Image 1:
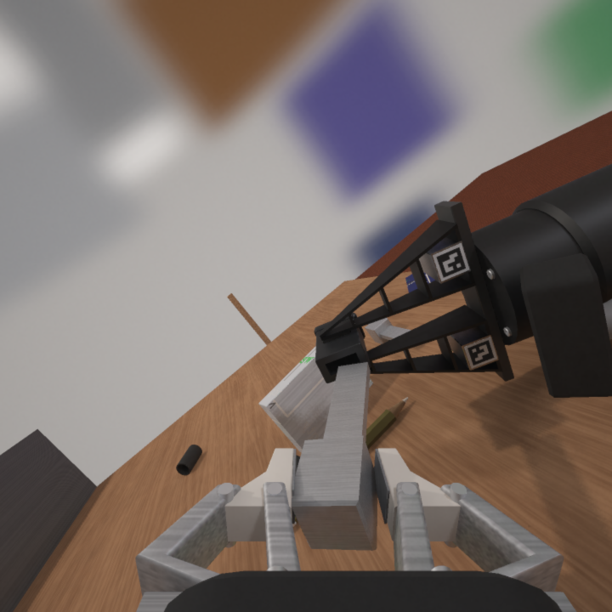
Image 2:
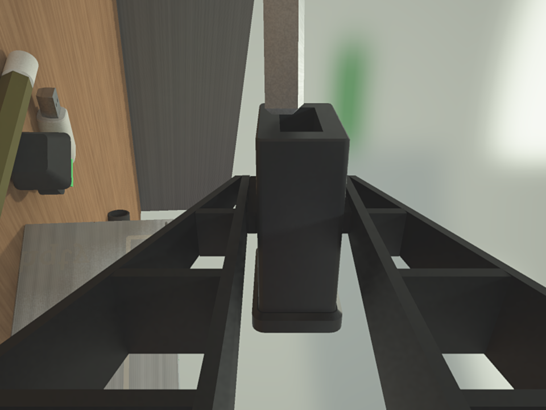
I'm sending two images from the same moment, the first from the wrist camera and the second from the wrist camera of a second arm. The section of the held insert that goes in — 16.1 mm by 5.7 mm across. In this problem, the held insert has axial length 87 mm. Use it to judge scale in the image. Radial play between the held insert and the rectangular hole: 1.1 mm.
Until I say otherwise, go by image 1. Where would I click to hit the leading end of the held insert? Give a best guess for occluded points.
(354, 367)

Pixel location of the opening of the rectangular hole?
(343, 364)

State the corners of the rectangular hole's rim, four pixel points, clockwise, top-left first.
(324, 364), (355, 352), (361, 364), (330, 375)

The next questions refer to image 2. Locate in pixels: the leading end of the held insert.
(286, 111)

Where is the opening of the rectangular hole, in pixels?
(298, 118)

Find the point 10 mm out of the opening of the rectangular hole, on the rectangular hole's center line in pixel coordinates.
(300, 67)

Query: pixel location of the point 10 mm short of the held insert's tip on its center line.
(285, 55)

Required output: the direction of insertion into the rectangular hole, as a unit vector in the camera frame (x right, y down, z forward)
[0.00, 0.89, 0.45]

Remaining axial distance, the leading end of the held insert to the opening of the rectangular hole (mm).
3 mm

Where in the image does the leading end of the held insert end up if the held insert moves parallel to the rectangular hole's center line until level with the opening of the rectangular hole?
(285, 125)

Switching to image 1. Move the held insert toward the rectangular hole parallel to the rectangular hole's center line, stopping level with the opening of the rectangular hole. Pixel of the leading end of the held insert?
(353, 364)

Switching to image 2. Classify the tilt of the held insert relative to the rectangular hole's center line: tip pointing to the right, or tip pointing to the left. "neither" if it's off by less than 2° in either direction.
neither

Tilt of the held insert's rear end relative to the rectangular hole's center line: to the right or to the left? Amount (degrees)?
1.1° left

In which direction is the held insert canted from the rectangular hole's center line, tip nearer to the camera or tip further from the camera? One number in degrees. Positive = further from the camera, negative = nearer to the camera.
-10.6

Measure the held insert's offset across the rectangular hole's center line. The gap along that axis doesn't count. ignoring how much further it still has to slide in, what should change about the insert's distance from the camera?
make it farther

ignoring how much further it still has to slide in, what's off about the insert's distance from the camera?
it's too close

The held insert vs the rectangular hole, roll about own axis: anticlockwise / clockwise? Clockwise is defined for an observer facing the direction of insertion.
clockwise

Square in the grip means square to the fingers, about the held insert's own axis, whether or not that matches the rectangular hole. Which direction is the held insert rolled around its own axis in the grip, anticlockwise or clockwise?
anticlockwise

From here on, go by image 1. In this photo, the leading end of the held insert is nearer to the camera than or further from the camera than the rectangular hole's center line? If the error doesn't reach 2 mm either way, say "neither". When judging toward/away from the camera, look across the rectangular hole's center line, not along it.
neither

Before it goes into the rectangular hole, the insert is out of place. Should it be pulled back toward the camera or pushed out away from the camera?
Pulled back
